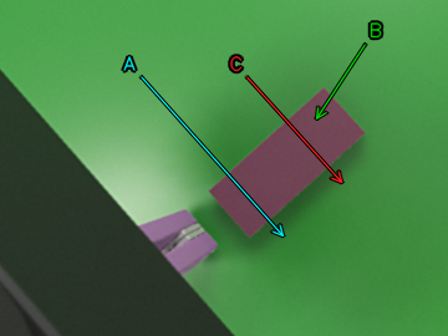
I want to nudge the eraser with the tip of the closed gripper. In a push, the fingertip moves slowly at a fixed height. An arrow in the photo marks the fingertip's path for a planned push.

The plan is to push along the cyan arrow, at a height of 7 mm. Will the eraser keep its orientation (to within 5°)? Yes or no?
No
